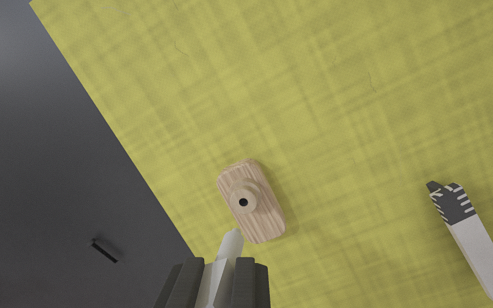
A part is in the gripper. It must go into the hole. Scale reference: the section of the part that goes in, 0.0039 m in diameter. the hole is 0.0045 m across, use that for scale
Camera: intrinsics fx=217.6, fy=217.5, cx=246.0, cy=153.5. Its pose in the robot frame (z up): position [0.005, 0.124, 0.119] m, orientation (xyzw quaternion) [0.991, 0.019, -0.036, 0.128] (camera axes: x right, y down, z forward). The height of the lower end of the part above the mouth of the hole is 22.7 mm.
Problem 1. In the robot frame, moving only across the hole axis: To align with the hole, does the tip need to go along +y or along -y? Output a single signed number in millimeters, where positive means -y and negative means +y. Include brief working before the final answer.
Move right ≈ 0.5 mm, along [0.99, -0.15, 0.00]
Move to the far side ≈ -1.2 mm, along [-0.15, -0.99, 0.00]
y: 0.5 × -0.15 + -1.2 × -0.99 = 1.1 mm
Answer: -1.1

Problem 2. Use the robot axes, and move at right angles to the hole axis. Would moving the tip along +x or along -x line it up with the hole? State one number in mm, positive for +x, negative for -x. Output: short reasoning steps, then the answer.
Move right ≈ 0.5 mm, along [0.99, -0.15, 0.00]
Move to the far side ≈ -1.2 mm, along [-0.15, -0.99, 0.00]
x: 0.5 × 0.99 + -1.2 × -0.15 = 0.7 mm
Answer: +0.7

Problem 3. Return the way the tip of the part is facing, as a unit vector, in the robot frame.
[0.08, 0.06, -1.00]

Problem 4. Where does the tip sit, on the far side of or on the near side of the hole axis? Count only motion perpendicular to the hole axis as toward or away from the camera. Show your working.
Tip at (236, 231), hole at (243, 202)
Gap along the axis ≈ 22.7 mm
Pushed straight in, it lands at (242, 204)
Its miss has a component of 2.2 px to the far side
Scale that way ≈ 1.85 px/mm
Offset = 2.2 / 1.85 = 1.2 mm
Answer: Far side

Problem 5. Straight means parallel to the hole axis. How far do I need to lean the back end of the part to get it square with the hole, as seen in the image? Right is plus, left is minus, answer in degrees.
4°

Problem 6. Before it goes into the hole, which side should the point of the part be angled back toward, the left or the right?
It should be angled back toward the left.

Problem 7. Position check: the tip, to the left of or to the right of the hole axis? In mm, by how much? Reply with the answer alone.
Left, 0.5 mm

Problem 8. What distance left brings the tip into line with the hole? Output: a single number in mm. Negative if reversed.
-0.5

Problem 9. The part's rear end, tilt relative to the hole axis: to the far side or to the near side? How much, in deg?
Far side, 4°

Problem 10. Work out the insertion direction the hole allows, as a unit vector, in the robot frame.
[0.00, 0.00, -1.00]

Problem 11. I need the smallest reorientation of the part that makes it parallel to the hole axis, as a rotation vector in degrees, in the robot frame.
[-3, 5, 0]

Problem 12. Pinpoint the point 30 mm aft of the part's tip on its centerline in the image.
(213, 305)

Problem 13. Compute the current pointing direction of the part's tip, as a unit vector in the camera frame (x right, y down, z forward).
[0.16, -0.30, 0.94]

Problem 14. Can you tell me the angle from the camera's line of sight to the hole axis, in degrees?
28°

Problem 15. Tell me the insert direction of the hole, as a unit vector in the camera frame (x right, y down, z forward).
[0.08, -0.25, 0.96]

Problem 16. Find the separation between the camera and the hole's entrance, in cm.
10.9 cm

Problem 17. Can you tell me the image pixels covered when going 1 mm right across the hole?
2.0

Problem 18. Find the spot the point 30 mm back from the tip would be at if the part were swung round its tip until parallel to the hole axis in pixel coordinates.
(222, 301)
